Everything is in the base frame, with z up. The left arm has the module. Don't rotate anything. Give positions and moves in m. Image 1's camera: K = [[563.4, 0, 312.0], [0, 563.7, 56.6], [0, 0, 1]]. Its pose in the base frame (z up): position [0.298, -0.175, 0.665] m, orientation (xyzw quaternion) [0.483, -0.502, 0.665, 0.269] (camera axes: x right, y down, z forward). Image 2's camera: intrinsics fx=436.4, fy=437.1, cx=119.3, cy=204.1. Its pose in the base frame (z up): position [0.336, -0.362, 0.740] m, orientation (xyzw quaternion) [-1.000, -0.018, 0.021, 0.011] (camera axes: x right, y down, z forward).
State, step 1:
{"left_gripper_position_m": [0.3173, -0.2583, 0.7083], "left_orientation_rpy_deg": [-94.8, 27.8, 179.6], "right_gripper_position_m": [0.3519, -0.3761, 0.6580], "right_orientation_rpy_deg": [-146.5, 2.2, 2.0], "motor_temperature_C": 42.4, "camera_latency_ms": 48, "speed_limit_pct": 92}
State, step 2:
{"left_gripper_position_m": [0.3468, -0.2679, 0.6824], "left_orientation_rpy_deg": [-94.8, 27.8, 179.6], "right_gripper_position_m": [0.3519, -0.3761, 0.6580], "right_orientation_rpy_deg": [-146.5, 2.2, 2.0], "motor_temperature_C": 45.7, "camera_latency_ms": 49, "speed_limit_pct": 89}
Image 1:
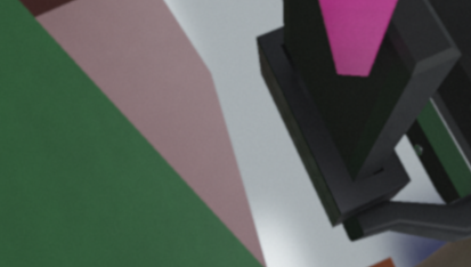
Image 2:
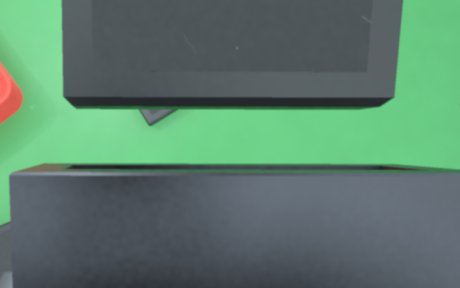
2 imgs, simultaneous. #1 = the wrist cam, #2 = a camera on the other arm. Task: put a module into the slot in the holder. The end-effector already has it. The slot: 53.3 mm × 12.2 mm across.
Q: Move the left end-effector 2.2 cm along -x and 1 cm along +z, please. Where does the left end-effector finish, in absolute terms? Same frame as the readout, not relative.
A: [0.3248, -0.2679, 0.6924]
